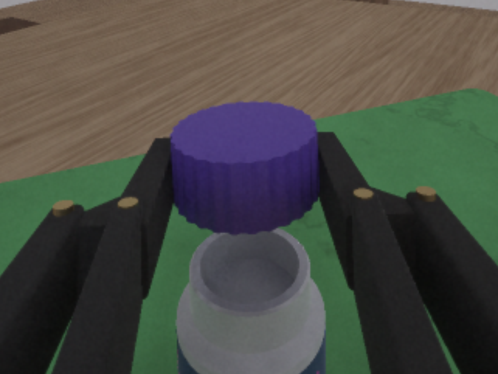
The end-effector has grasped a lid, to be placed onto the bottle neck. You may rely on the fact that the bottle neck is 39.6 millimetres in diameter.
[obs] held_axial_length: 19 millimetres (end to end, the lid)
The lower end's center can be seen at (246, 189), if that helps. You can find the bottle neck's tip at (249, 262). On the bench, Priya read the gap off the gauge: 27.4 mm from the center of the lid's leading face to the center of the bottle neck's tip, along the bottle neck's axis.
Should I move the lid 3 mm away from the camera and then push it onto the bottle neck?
No. Tilt the lid's rear end 4.2° toward the camera, pivoting on its lower end. Then make that move, and guide it straight on.
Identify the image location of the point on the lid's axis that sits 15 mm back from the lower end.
(244, 142)
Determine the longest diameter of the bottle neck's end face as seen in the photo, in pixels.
117 px
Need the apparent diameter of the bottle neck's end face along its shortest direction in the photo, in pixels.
88 px
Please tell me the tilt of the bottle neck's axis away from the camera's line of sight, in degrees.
50.8°
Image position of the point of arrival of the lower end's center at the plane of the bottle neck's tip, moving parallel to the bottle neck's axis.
(248, 269)
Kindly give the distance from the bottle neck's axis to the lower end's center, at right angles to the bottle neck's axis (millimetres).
3 mm
